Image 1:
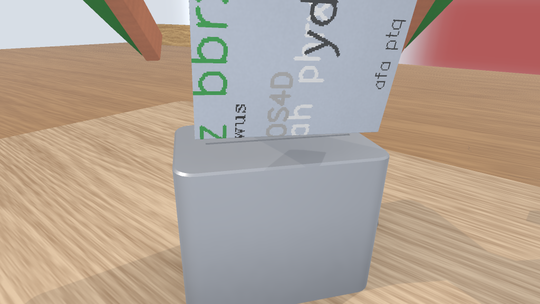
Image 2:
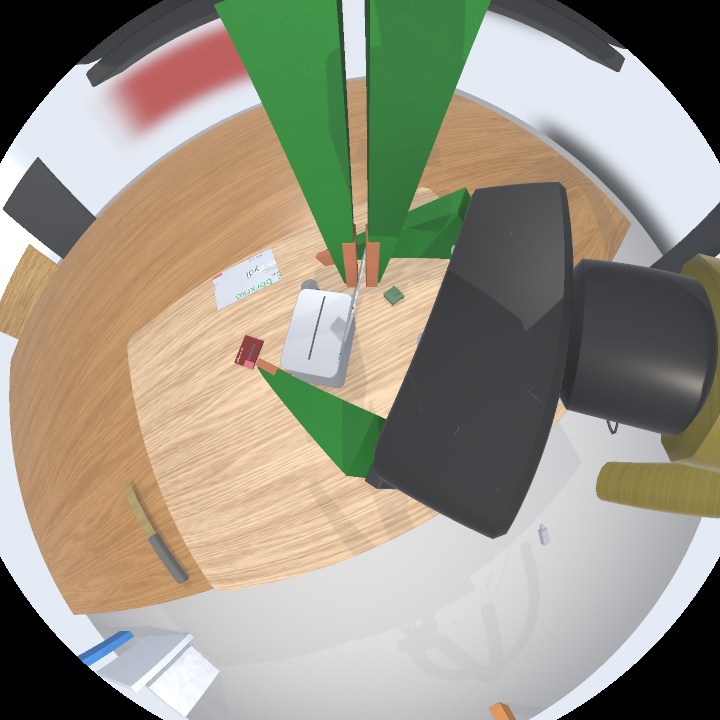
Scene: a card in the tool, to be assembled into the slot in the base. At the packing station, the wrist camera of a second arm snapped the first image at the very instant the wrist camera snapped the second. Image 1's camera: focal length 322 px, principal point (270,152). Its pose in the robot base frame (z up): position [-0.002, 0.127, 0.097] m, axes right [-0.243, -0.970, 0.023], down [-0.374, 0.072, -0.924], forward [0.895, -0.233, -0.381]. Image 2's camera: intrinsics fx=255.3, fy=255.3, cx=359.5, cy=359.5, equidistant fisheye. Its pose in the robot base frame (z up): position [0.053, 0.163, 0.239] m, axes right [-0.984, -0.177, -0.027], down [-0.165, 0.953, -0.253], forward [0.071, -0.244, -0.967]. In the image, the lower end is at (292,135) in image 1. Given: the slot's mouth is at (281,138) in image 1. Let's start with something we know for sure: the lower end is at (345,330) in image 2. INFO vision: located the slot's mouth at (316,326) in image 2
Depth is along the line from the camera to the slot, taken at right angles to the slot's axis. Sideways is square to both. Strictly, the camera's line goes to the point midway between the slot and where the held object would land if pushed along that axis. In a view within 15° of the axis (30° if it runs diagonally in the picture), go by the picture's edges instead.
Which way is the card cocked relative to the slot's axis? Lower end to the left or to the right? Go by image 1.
left

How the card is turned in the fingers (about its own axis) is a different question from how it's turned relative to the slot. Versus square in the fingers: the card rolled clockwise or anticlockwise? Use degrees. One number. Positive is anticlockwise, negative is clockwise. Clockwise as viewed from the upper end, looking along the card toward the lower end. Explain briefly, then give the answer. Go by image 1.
Across its lower end, its midline runs from (200,138) to (373,131)
Square in the fingers, that would run from (203,148) to (363,124)
So it's rolled about 11° clockwise
Answer: -11

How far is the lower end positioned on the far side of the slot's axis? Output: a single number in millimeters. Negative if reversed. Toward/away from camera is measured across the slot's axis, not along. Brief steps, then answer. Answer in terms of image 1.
Image 1: lower end at (292,135), slot at (281,138)
Image 2: lower end at (345,330), slot at (316,326)
Let g be the gap along the axis, d the offset away from image 1's camera, and s the offset to the right in image 1
s ≈ 3.4 mm
In image 1 it looks 1.2 mm out along the axis: 0.94 g + 0.34 d - 0.01 s = 1.2
In image 2 it looks -12.0 mm out along the axis: 0.42 g + 0.74 d + 0.52 s = -12.0
Solving: g = 10.1 mm, d = -24.3 mm
Answer: -24.3

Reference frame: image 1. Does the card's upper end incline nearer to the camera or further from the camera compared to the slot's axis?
nearer

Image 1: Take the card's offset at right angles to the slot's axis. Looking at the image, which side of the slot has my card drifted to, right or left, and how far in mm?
Right, 3.4 mm

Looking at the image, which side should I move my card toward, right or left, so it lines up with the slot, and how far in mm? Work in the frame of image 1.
Left, 3.4 mm
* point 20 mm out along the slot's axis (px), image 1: (283,84)
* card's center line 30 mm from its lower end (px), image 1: (308,23)
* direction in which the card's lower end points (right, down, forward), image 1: [-0.08, 0.85, 0.53]
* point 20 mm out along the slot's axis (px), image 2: (311,315)
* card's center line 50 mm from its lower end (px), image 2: (353,299)
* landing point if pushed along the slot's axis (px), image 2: (346,335)
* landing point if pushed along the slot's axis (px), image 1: (290,167)

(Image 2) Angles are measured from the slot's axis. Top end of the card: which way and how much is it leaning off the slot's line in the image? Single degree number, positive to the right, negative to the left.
9°

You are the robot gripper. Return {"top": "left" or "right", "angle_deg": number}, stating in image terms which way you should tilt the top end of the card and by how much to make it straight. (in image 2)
{"top": "left", "angle_deg": 9}

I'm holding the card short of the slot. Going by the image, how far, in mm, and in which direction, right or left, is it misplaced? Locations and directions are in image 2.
18.6 mm, right

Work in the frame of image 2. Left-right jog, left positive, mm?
18.6 mm
